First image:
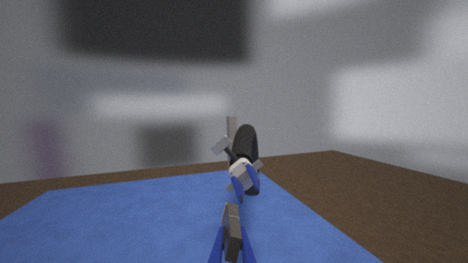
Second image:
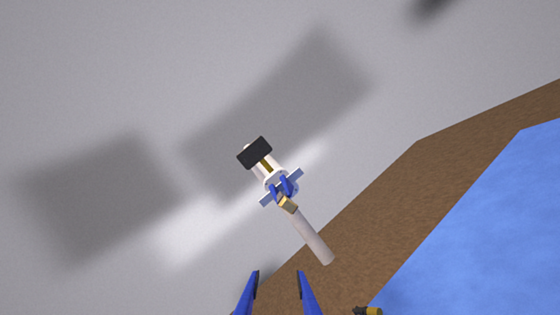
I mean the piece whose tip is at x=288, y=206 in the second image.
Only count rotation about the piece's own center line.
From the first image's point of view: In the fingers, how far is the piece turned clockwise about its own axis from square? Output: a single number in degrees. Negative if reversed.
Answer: 14.7

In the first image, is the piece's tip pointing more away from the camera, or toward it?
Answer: Away

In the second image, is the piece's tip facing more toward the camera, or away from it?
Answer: Toward

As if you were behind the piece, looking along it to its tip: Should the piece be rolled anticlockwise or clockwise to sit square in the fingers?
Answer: Anticlockwise
